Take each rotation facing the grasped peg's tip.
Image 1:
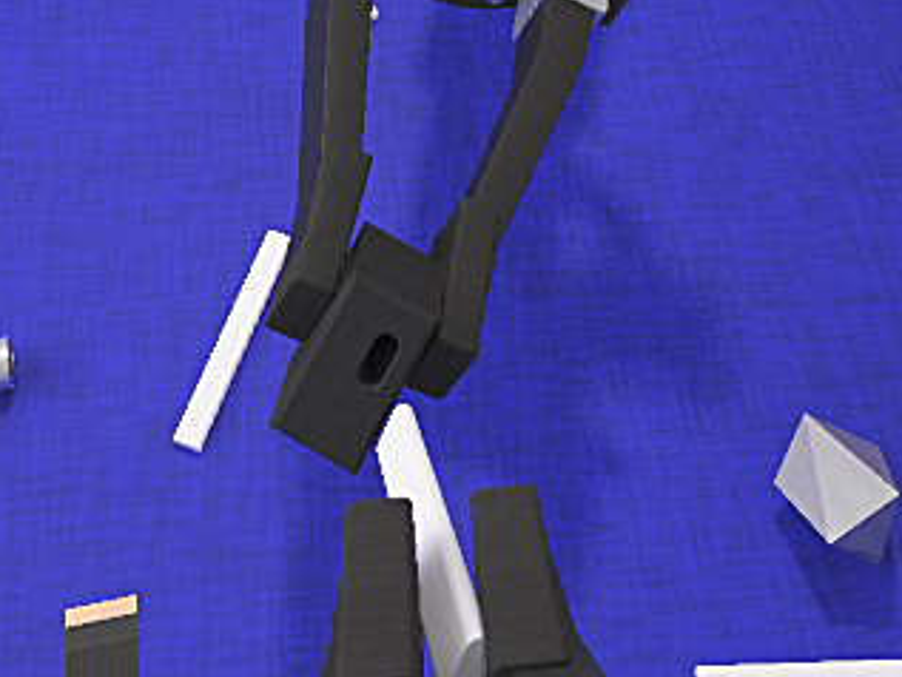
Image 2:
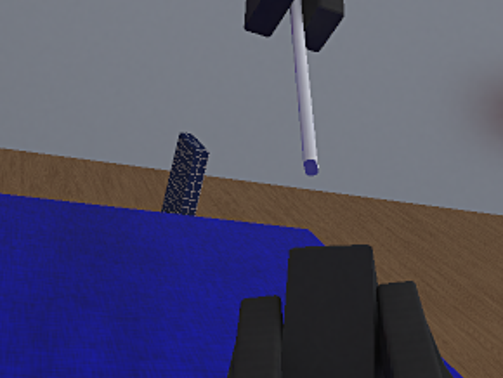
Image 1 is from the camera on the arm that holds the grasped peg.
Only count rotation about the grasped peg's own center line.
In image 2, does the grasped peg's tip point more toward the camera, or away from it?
Toward

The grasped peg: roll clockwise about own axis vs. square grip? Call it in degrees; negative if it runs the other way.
-32

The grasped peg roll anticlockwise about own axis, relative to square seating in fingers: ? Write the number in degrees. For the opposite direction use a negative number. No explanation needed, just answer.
32
